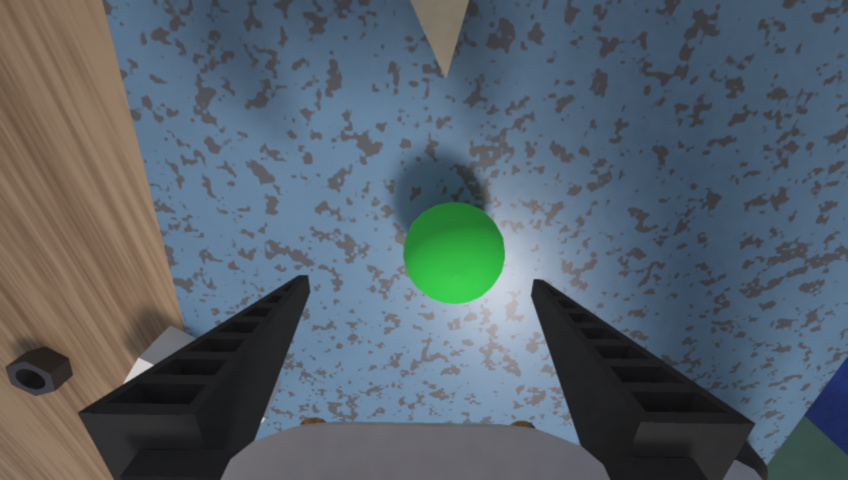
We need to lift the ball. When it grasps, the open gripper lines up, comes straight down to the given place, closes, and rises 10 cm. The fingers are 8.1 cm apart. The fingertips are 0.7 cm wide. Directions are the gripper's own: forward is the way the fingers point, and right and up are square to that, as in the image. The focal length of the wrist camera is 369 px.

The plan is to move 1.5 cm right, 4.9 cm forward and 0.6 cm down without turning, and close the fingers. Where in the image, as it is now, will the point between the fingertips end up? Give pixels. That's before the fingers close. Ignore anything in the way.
(452, 242)

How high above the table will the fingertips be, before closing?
1.9 cm

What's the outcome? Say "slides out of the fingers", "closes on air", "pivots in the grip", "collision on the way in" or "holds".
holds

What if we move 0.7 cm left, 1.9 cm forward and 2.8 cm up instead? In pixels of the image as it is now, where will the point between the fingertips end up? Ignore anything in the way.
(405, 195)

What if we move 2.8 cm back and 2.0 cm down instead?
(419, 385)

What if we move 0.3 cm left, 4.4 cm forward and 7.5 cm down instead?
(413, 355)

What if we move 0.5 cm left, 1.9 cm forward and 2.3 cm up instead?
(409, 207)

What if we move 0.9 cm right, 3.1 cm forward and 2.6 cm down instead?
(440, 297)

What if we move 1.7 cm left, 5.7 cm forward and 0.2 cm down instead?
(387, 226)

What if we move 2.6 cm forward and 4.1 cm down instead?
(420, 328)

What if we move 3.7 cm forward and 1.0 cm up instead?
(422, 221)
